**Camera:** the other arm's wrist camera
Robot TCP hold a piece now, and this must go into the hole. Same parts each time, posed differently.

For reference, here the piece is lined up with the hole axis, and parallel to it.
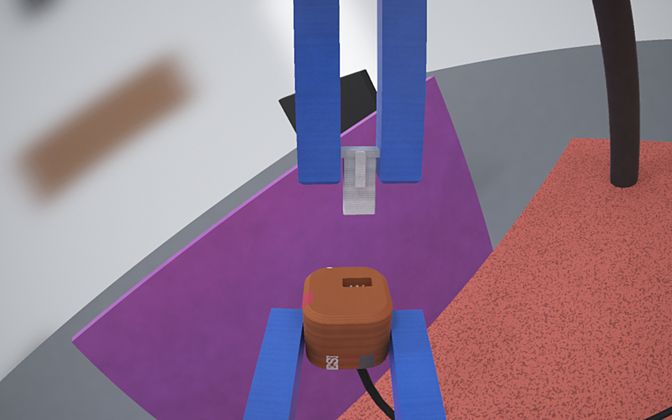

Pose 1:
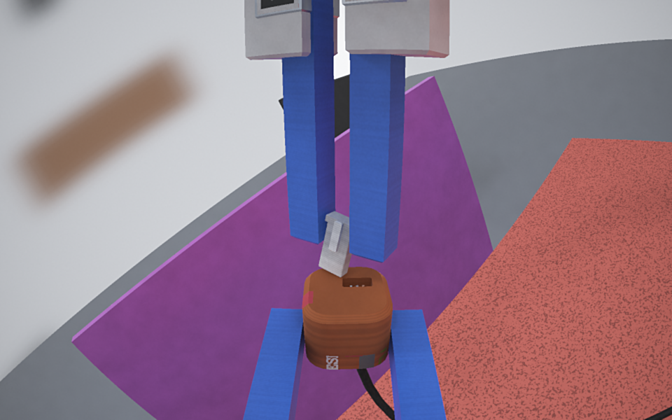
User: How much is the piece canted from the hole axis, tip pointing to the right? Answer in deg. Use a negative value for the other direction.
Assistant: -12
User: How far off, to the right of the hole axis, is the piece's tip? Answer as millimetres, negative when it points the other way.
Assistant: -8.0
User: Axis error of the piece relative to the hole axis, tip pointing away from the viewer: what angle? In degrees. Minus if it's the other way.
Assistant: 0
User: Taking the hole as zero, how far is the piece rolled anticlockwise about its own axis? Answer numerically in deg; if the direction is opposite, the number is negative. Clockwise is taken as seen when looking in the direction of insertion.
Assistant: -33
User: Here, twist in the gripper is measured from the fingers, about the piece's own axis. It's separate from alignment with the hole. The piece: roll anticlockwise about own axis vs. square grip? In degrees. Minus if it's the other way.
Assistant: 1
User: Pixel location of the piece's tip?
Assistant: (332, 269)
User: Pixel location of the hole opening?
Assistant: (357, 282)
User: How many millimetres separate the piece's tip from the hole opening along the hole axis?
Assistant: 1.1 mm

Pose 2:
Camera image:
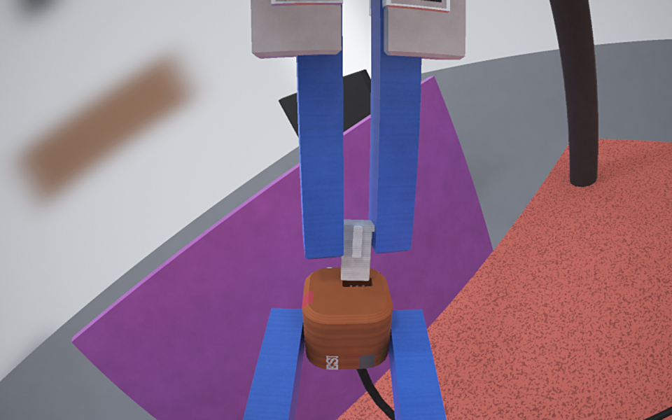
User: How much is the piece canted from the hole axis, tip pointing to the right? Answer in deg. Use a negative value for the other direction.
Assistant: -2
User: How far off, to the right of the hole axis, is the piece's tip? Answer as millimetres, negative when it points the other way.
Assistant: -0.9
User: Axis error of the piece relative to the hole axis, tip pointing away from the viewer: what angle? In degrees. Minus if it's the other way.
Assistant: -6
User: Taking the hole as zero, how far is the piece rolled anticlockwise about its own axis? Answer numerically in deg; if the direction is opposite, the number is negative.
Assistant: -2
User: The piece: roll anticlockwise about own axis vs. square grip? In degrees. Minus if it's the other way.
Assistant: -8
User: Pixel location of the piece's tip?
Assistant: (354, 277)
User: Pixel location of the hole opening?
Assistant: (357, 282)
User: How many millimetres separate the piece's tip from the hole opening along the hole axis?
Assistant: 0.9 mm

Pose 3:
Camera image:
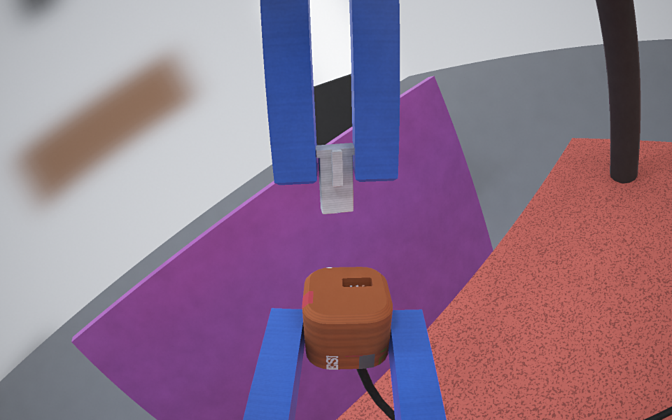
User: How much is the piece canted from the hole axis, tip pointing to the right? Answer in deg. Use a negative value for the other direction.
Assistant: 1
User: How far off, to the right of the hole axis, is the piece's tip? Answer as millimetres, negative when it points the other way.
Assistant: -6.3
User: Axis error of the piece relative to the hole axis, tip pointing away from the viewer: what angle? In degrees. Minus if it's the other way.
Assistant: 4
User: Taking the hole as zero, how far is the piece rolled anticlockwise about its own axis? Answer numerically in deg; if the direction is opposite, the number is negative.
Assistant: 8
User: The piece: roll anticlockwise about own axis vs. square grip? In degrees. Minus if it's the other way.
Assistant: 8
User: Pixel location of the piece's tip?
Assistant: (337, 209)
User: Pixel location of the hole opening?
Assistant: (357, 282)
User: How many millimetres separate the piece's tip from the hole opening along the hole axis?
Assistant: 25.3 mm

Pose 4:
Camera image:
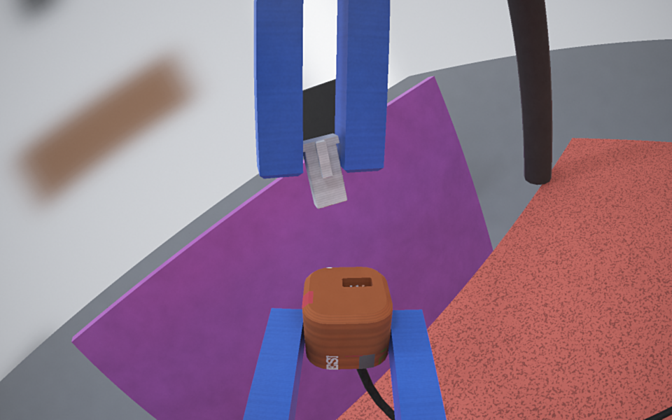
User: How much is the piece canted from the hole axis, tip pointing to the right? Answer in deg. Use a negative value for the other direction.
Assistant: 10
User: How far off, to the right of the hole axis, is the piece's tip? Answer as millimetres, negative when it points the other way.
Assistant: -8.0
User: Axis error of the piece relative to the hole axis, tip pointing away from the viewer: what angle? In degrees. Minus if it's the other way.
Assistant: 1
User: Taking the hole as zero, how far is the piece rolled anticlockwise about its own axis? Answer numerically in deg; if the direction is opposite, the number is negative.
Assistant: 15
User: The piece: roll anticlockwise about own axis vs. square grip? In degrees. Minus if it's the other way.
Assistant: 0
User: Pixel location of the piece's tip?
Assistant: (330, 202)
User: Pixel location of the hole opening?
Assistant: (357, 282)
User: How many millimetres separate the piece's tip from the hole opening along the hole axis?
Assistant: 27.4 mm

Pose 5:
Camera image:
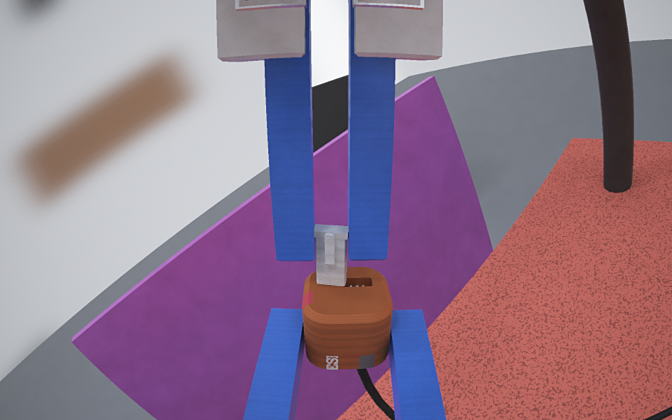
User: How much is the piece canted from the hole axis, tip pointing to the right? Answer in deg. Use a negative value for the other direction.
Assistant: 0
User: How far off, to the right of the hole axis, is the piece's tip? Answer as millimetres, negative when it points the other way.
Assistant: -8.1
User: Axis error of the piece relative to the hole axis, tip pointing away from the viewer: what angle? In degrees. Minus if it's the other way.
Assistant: 0
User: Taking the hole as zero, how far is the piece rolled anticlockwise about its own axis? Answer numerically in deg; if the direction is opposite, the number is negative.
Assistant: -10
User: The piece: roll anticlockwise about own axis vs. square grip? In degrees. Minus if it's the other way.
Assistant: -10
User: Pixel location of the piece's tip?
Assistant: (331, 281)
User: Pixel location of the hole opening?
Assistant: (357, 282)
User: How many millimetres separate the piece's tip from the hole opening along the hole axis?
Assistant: 0.2 mm
